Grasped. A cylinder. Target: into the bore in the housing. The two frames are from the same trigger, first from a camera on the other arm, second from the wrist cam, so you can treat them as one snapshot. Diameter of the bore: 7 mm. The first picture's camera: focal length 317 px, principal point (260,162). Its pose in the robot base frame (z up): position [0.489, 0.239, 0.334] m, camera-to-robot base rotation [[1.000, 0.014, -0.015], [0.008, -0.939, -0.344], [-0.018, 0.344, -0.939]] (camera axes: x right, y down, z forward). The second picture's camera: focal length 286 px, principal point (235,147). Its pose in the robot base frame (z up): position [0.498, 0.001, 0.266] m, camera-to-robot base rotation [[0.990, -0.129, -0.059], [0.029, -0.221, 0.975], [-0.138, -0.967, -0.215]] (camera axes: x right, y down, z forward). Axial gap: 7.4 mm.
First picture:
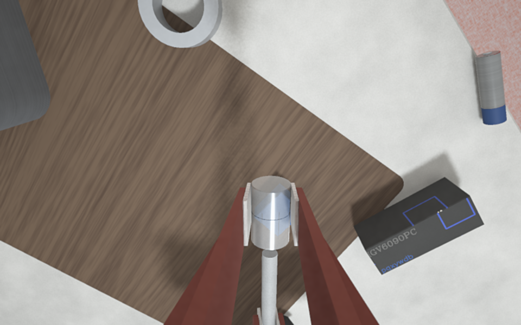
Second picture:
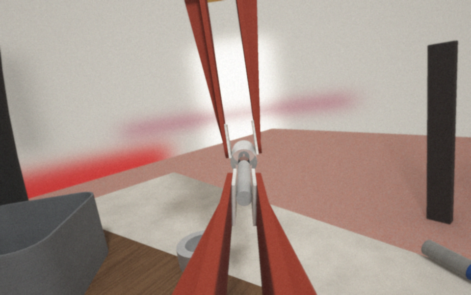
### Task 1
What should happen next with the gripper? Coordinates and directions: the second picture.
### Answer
It's lined up and straight, so guide it straight in.
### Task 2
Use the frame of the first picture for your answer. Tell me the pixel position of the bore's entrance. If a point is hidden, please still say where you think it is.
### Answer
(270,238)
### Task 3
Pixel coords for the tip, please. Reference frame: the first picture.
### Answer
(269,253)
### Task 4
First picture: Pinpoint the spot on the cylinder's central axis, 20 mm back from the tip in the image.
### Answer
(269,290)
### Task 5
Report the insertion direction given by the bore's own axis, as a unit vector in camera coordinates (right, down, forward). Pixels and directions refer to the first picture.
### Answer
[0.01, -0.94, -0.35]
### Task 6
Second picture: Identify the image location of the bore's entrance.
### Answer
(243,162)
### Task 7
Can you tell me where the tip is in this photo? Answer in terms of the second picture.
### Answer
(243,165)
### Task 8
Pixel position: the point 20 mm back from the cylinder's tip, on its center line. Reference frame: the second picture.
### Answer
(243,177)
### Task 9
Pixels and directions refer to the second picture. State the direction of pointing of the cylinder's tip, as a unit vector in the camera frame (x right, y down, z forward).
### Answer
[0.03, -0.23, 0.97]
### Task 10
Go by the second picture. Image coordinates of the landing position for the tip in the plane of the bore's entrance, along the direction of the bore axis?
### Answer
(243,162)
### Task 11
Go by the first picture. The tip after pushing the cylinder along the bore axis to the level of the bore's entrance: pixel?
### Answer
(270,238)
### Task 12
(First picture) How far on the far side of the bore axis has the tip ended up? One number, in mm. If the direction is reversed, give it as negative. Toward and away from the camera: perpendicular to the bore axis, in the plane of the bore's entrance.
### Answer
0.1
